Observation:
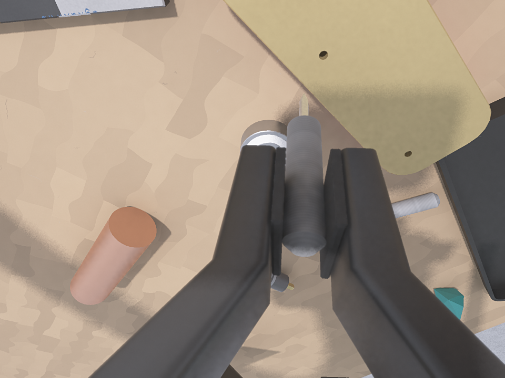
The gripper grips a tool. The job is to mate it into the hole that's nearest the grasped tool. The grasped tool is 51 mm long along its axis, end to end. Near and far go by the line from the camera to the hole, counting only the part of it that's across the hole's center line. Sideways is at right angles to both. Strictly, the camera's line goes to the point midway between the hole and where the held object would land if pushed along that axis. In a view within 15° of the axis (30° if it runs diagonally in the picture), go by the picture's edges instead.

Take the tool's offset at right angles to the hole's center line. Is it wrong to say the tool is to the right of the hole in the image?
Yes
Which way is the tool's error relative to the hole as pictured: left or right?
Left
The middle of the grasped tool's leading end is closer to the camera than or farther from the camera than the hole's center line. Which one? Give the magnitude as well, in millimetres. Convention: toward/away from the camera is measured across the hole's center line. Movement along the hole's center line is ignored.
farther, 0.5 mm
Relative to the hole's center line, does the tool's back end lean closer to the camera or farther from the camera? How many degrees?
farther, 9°
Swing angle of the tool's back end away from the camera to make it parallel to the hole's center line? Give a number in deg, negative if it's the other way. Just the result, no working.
-9
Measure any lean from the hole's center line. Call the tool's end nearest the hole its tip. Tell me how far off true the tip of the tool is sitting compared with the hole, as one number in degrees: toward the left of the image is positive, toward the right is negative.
-7°
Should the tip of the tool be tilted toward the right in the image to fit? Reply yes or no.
no
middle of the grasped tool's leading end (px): (303, 93)
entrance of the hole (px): (323, 55)
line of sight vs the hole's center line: 22°
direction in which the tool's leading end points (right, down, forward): [0.09, -0.80, 0.60]
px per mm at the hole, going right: 3.2
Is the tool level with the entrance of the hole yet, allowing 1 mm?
no
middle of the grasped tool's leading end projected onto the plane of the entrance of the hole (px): (298, 66)
